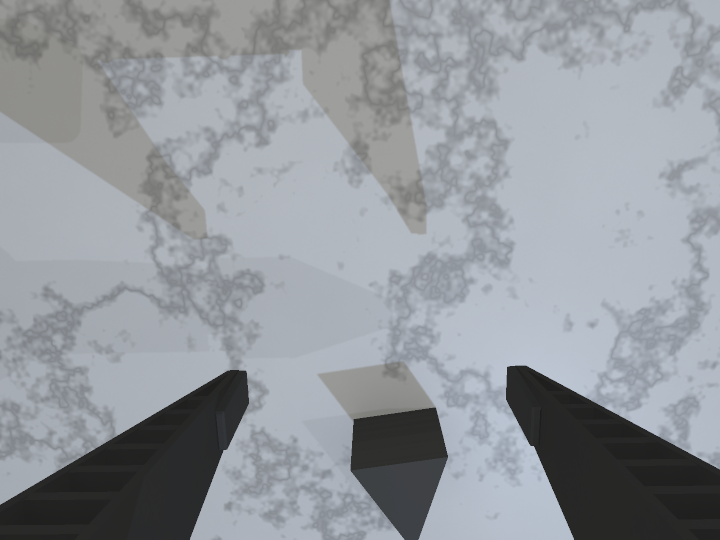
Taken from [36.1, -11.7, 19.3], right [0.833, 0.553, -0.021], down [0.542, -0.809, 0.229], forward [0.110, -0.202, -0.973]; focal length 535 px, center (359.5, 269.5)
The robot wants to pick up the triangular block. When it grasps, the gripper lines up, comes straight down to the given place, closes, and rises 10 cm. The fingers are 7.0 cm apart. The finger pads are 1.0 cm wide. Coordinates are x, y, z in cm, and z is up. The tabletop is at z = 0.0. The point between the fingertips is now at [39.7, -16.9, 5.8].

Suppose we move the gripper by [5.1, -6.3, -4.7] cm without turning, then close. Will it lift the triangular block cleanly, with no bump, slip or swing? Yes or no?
No

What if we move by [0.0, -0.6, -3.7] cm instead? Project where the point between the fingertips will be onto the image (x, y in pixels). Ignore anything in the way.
[365, 351]

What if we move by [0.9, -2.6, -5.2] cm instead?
[355, 390]

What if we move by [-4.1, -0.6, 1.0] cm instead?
[224, 335]

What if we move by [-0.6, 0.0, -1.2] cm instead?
[358, 356]

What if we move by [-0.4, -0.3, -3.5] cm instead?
[361, 338]

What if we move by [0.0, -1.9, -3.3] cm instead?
[343, 385]

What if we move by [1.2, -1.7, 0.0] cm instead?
[380, 452]
